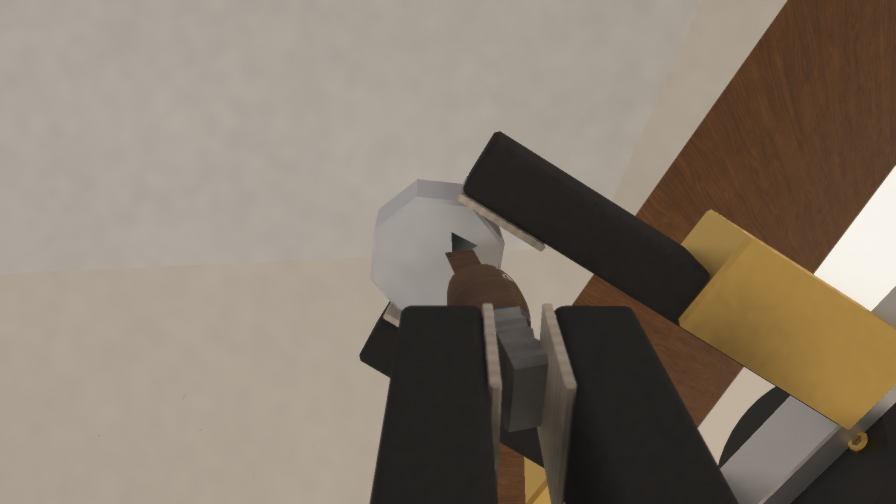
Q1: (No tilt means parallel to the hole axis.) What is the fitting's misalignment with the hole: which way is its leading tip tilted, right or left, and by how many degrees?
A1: Left, 11 degrees
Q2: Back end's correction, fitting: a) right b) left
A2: b
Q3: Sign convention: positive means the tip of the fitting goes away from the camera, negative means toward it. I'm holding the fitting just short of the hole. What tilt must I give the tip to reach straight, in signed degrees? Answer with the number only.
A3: 11
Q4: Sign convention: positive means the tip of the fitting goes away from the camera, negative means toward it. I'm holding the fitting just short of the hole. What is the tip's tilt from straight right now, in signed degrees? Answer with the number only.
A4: -11
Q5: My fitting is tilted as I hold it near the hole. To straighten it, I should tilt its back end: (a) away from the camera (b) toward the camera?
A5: b
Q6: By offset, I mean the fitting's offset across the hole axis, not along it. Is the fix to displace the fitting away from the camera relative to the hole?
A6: No
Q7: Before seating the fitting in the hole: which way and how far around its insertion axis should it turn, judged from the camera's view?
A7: clockwise 30°
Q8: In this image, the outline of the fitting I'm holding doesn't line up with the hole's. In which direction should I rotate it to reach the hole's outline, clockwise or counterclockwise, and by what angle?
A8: Clockwise, 30°.
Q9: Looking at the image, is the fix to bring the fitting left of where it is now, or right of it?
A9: The fix is to bring it right.
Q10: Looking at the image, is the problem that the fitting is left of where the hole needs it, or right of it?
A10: It's left of it.
